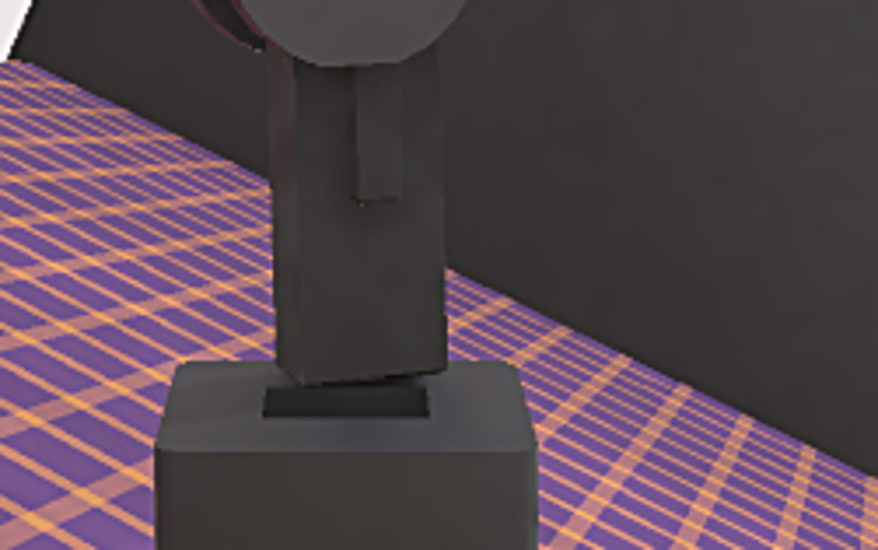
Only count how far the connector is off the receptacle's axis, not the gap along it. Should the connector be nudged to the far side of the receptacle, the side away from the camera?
No

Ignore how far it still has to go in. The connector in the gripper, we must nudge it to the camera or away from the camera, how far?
To the camera, 4.4 mm.

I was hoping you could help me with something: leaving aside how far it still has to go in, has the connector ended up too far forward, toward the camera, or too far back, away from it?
back

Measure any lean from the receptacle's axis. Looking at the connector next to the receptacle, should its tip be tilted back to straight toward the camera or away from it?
Its tip should be tilted back away from the camera.

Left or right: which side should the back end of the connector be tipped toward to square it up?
Right

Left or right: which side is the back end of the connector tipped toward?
Left

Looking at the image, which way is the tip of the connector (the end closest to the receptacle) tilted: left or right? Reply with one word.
right

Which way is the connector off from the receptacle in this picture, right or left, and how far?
Right, 0.8 mm

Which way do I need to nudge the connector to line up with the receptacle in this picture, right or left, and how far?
Left, 0.8 mm
